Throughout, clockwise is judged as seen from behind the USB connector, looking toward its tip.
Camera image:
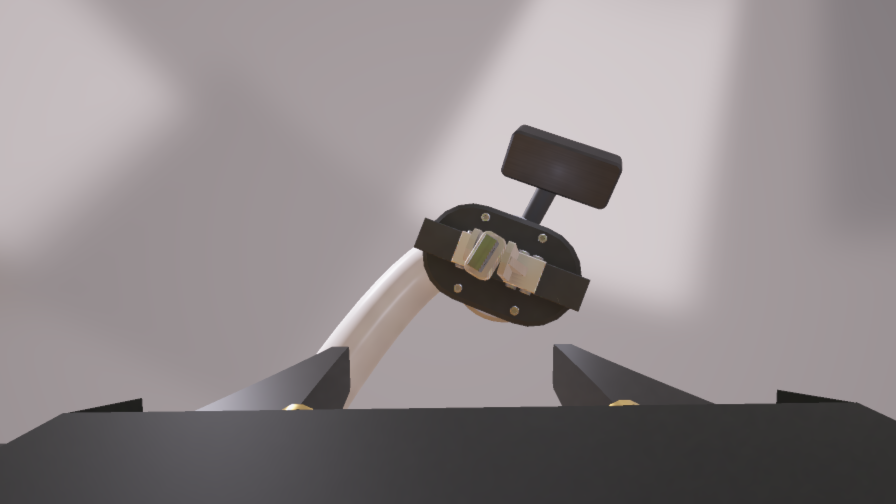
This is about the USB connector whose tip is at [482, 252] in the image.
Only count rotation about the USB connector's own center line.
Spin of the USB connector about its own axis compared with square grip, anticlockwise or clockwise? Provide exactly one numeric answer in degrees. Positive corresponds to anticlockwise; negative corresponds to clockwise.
11
